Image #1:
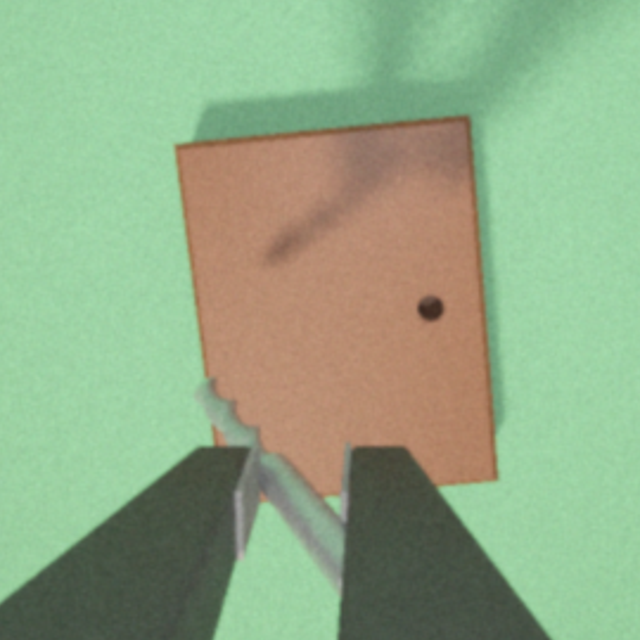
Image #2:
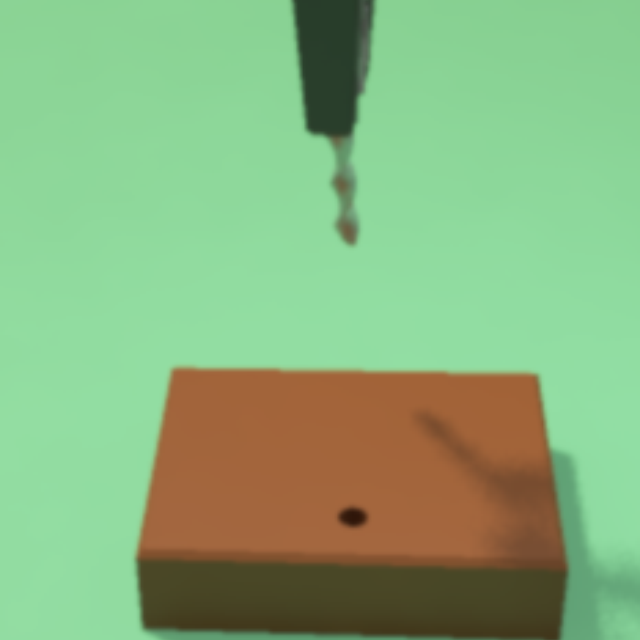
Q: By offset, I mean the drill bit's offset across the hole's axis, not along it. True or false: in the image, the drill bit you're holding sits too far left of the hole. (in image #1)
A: True
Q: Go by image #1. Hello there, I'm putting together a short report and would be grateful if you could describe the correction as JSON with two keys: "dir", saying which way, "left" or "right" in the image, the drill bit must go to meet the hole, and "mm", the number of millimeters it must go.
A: {"dir": "right", "mm": 39.4}
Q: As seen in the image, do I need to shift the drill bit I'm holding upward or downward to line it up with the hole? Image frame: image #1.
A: upward
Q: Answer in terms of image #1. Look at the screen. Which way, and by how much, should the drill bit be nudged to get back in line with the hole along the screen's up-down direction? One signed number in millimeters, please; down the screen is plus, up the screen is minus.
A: -5.8 mm
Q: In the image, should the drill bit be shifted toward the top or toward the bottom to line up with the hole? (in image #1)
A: Toward the top
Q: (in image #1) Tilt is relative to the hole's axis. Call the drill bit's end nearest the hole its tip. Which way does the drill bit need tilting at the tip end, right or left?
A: Right
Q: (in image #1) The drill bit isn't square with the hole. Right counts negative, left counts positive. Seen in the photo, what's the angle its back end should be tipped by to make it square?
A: 23°
